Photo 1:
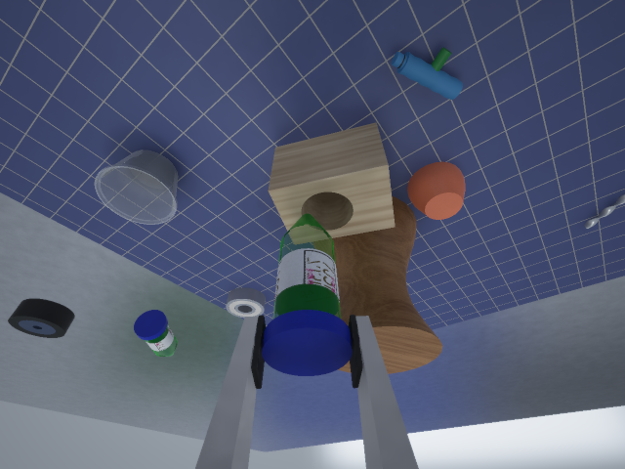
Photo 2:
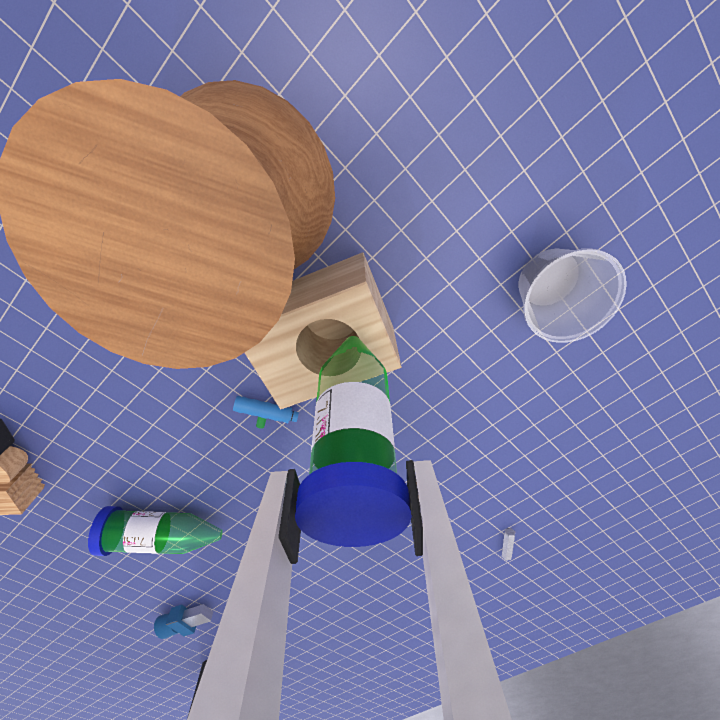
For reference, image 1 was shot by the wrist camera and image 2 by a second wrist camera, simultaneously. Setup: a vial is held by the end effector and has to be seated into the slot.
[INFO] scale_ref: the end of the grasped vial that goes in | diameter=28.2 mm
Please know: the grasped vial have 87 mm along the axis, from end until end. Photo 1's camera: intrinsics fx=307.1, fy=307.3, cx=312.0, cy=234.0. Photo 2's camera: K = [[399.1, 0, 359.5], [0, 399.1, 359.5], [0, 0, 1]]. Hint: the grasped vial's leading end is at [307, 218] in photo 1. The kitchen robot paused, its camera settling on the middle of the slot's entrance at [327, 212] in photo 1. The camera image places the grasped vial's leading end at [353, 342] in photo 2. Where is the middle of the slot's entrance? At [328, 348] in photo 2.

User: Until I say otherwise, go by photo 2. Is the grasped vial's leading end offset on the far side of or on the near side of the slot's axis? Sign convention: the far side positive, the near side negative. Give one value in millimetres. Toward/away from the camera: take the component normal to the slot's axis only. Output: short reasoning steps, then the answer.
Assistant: Photo 2: tip at [353, 342], slot at [328, 348]
Photo 1: tip at [307, 218], slot at [327, 212]
Let g be the gap along the axis, d the offset away from photo 2's camera, and s the offset to the right in photo 2
s ≈ 11.2 mm
In photo 2 it looks -4.2 mm out along the axis: 0.49 g + 0.87 d - 0.05 s = -4.2
In photo 1 it looks 3.0 mm out along the axis: 0.68 g - 0.71 d - 0.18 s = 3.0
Solving: g = 1.9 mm, d = -5.3 mm
Final answer: -5.3
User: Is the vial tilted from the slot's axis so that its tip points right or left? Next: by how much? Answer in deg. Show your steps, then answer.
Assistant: Tip at [353, 342]
50 mm back along its center line: [353, 423]
If it were straight, that would be at [353, 409]
The difference has a component of 0.6 px right
At about 2.79 px/mm, that's 0.6 / 2.79 = 0.2 mm
Its rear end leans asin(0.2 / 50) = 0° that way
Final answer: 0°
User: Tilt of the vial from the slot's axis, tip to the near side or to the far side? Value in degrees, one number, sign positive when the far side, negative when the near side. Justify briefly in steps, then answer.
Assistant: If it were straight, the vial would be seen about 28° from end-on
It's seen about 36° from end-on
Its rear end leans 36 - 28 = 8° to the far side, so its tip points to the near side
Final answer: -8
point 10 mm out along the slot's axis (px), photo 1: [327, 224]
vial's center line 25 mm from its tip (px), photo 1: [307, 245]
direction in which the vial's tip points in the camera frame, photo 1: [-0.01, -0.63, 0.78]
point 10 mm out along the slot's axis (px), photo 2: [327, 359]
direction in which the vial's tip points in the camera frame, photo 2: [-0.01, -0.63, 0.78]
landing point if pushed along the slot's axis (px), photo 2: [353, 340]
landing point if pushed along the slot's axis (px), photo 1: [307, 216]
